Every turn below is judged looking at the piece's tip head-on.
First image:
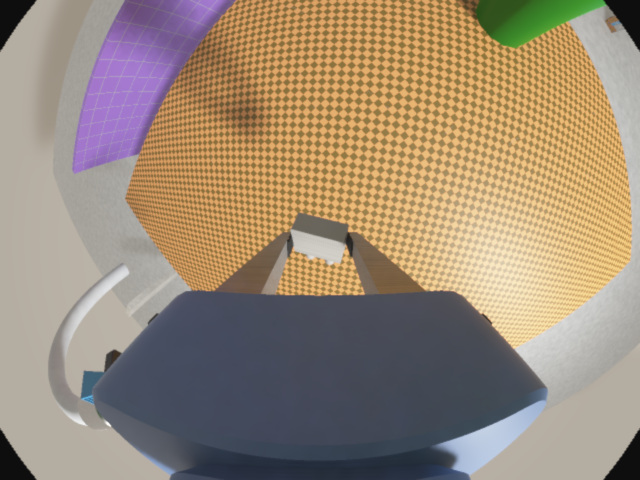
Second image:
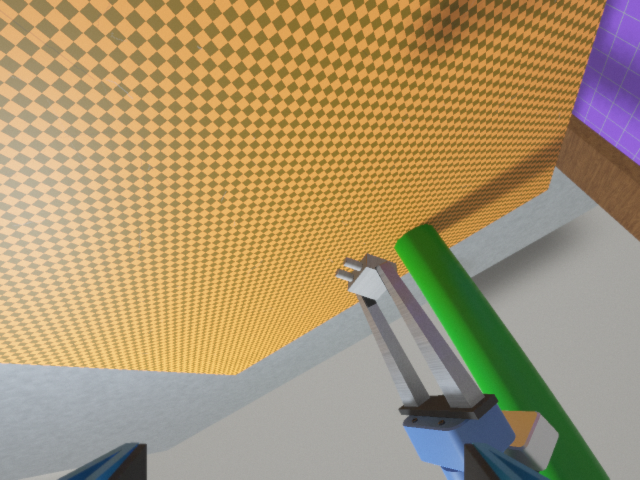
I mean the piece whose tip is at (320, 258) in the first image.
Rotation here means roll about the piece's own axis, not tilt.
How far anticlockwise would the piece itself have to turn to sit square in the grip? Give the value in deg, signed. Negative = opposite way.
-18

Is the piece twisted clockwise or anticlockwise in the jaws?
Anticlockwise
